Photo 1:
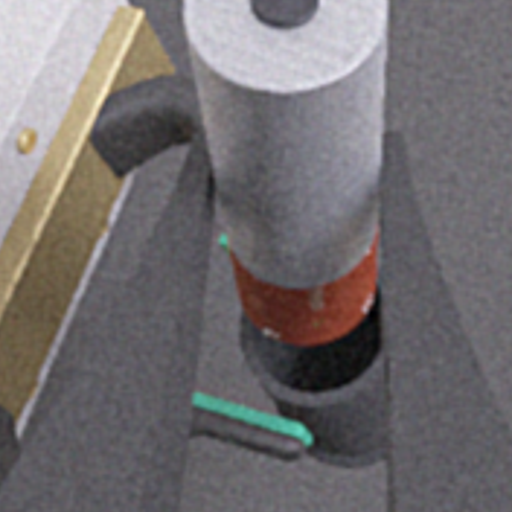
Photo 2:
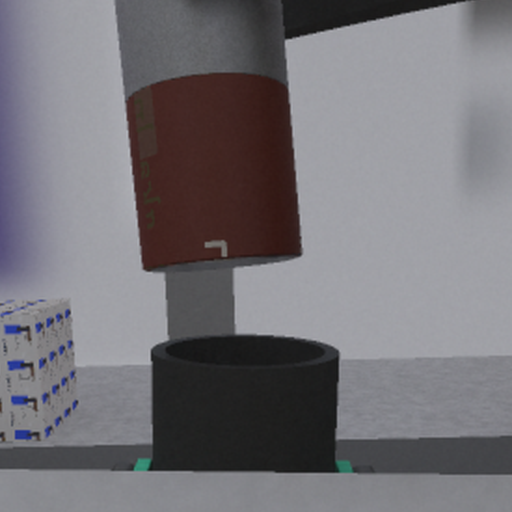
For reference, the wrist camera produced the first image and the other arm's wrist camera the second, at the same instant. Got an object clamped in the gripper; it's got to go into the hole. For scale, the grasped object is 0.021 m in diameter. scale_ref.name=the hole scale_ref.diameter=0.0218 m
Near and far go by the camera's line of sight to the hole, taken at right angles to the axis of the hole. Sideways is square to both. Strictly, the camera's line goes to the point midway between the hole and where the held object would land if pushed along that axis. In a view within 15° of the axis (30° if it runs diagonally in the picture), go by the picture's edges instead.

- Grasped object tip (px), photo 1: (306, 277)
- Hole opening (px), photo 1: (319, 322)
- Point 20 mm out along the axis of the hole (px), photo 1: (296, 279)
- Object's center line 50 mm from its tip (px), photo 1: (292, 103)
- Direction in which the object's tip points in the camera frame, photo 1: [0.00, 0.60, 0.80]
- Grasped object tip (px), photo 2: (222, 265)
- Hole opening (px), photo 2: (245, 349)
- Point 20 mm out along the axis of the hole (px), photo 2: (247, 198)
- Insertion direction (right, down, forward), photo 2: [-0.01, 0.98, 0.20]
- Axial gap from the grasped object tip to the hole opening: 11.4 mm
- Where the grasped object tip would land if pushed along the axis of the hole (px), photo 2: (222, 350)
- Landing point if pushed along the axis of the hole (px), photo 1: (318, 302)

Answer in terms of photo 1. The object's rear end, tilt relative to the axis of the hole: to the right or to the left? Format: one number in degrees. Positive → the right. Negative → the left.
9

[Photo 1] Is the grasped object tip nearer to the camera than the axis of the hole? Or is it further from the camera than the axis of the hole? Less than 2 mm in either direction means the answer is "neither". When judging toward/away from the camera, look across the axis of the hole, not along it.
Further

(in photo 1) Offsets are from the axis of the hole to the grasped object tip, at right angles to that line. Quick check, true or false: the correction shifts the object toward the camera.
True

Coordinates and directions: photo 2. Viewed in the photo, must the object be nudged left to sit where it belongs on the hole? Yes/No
No

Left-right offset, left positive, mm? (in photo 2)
3.1 mm

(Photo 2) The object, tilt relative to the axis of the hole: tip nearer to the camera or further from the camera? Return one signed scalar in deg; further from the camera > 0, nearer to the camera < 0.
-7

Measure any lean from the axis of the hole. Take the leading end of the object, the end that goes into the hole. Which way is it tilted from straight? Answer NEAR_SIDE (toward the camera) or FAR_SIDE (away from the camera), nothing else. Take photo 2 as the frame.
NEAR_SIDE
